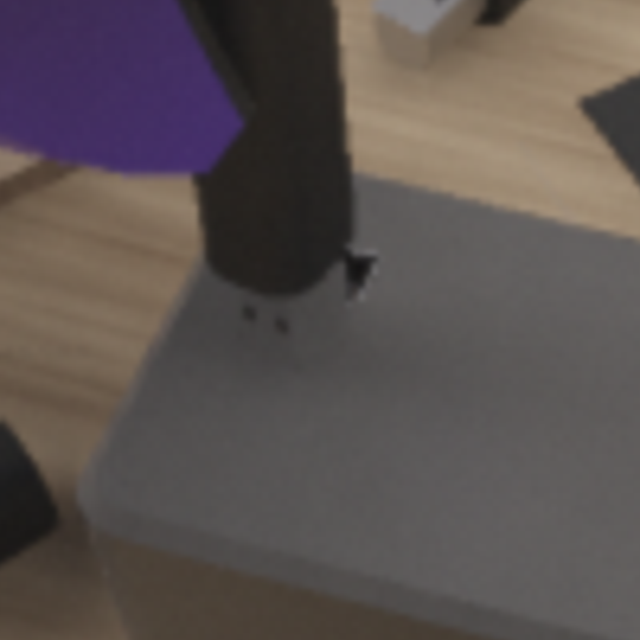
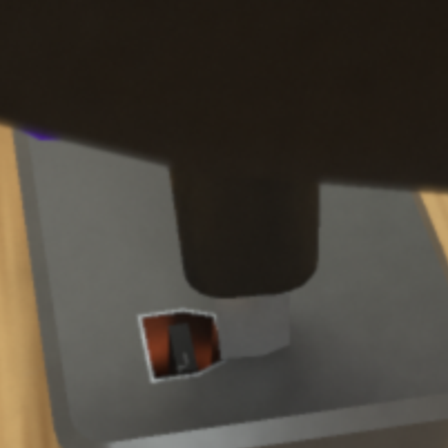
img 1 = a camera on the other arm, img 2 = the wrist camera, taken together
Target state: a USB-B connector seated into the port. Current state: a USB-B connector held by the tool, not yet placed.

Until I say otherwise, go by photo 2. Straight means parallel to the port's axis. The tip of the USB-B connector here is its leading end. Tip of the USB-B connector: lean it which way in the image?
Left

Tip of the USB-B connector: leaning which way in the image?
Right
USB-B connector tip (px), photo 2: (254, 327)

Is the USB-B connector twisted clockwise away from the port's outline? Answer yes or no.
Yes
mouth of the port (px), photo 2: (183, 342)

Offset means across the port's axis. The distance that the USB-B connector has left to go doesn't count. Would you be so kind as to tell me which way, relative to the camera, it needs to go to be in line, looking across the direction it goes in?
Toward the camera

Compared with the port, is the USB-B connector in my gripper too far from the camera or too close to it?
It's too far from the camera.
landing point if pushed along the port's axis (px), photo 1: (293, 340)
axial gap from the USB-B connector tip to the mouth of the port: 0.6 mm
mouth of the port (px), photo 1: (321, 277)
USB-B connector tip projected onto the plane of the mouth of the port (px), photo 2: (253, 330)
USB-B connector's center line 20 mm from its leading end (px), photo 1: (274, 182)
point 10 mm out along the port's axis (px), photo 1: (309, 211)
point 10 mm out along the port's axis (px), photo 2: (184, 282)
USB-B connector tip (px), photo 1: (292, 336)

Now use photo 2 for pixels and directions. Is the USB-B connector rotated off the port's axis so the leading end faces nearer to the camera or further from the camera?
further
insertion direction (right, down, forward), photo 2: [0.07, 0.52, 0.85]

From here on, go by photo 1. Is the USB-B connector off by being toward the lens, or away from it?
Toward the lens, 6.9 mm.

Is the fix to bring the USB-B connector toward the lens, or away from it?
Away from the lens, 6.9 mm.

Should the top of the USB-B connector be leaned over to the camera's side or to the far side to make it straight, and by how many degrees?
To the camera's side, 6 degrees.

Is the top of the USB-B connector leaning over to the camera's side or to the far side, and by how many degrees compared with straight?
To the far side, 6 degrees.
